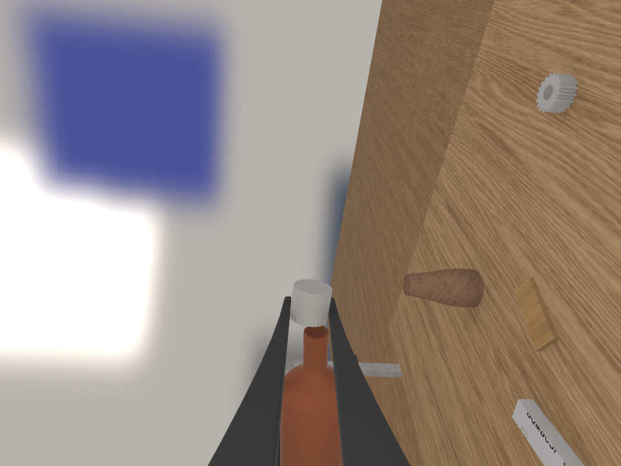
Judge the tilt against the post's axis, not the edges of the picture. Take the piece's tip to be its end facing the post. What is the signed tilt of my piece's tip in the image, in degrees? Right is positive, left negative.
-6.9°

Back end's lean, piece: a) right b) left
a

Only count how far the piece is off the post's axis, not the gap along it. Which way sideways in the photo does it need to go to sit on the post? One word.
right

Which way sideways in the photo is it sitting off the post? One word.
left

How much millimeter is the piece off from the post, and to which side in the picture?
3.7 mm to the left

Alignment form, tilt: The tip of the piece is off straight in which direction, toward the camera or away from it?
The tip is off straight by 6.6° toward the camera.
